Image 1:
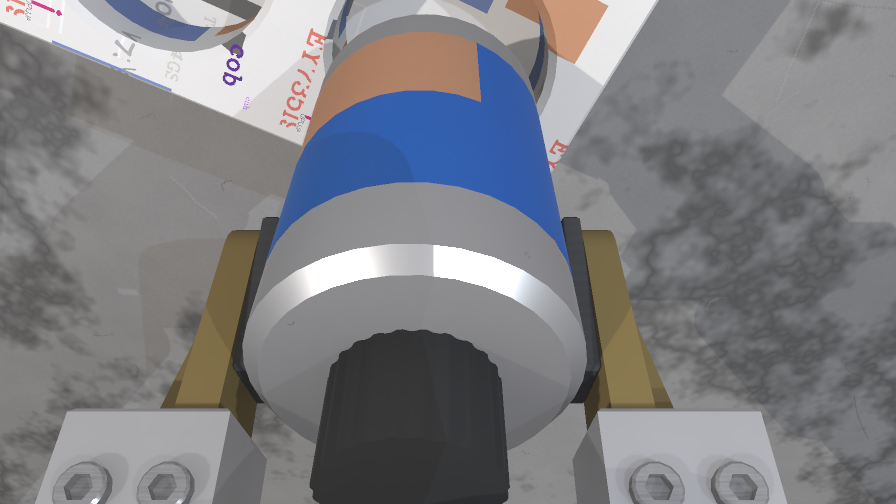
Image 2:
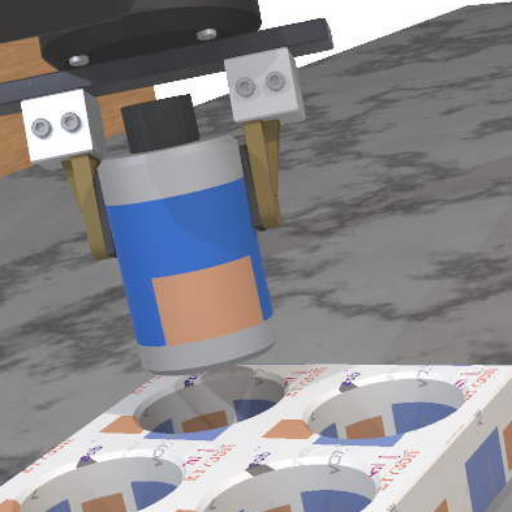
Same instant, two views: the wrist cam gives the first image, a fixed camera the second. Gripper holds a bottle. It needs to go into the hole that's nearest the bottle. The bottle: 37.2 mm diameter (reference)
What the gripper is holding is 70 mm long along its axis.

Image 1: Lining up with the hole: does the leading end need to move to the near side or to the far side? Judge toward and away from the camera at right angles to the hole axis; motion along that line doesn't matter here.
Near side

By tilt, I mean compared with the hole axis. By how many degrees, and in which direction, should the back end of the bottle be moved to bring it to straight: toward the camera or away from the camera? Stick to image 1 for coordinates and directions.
7°, toward the camera

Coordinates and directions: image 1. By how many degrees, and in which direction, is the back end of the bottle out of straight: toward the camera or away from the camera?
7°, away from the camera

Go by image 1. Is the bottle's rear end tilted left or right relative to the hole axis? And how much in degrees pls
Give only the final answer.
Right, 2 deg
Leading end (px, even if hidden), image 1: [427, 115]
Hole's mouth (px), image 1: [439, 66]
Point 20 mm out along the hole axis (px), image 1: [435, 108]
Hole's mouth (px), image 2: [210, 400]
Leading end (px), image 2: [211, 357]
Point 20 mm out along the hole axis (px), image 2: [195, 331]
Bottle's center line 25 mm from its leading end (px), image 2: [192, 267]
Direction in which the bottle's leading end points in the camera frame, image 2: [0.20, 0.96, 0.20]
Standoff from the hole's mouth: 10.1 mm
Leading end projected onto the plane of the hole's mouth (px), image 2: [219, 392]
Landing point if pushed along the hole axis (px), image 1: [430, 94]
